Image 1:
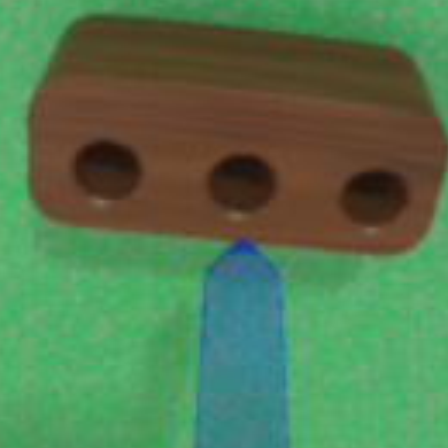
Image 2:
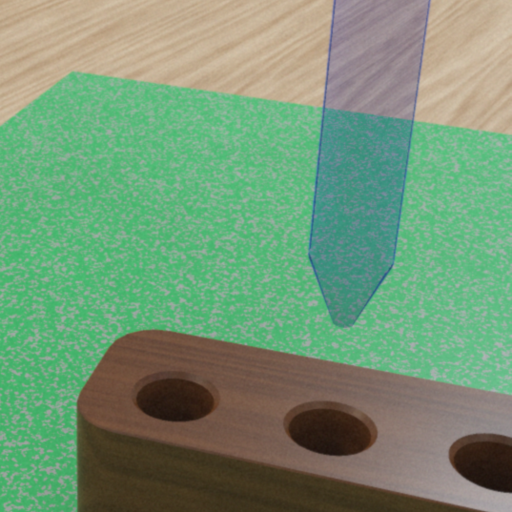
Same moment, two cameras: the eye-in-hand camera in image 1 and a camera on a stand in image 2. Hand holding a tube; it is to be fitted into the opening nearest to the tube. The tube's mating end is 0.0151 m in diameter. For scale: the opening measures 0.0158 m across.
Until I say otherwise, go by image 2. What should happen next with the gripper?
It's lined up and straight, so guide it straight in.
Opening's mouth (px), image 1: (242, 186)
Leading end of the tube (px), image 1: (242, 245)
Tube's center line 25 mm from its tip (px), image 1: (242, 321)
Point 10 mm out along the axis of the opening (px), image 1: (242, 210)
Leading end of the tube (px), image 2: (343, 322)
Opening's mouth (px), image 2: (330, 427)
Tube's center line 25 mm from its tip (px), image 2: (357, 200)
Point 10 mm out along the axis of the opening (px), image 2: (335, 384)
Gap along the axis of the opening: 24 mm
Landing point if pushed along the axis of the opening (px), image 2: (330, 426)
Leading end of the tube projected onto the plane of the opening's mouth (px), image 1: (242, 186)
